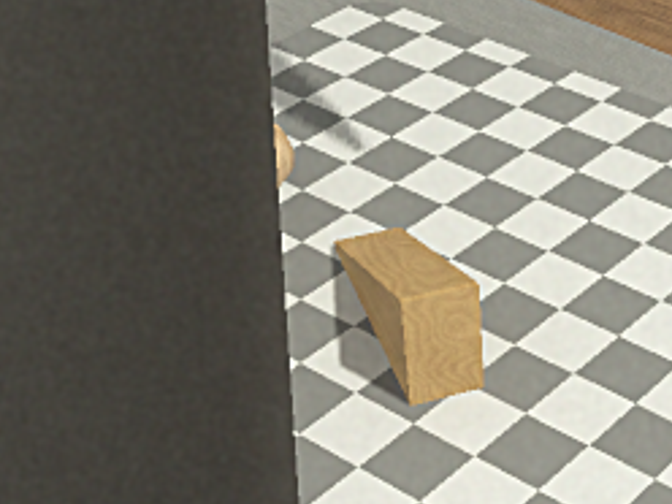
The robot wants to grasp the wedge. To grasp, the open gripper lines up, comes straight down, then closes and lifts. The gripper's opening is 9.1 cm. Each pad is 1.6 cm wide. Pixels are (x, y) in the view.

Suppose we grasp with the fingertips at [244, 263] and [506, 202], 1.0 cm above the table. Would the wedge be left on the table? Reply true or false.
true
